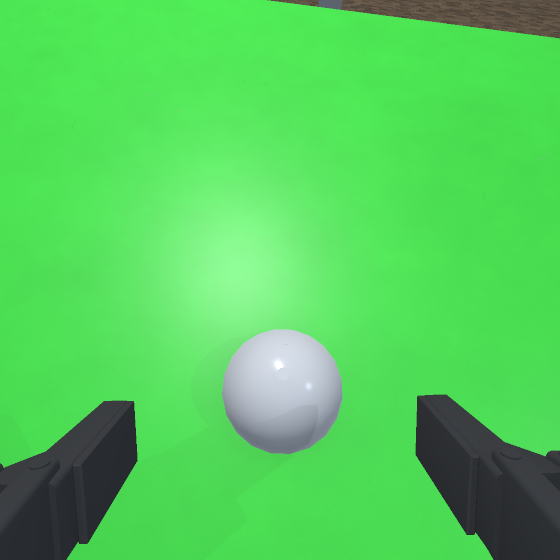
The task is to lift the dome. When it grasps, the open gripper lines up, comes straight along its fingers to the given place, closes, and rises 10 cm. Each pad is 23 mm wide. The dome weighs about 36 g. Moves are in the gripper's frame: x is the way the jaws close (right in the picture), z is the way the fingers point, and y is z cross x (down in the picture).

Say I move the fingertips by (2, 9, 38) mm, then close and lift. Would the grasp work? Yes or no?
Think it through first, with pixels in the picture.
Open fingertips: (170, 405) and (388, 401)
Their height above the table: 20 mm
Way in: clear.
The fingers overlap it by 9 mm from their tips.
They meet a corner or a slope.
That's too steep for friction to hold.
Answer: No
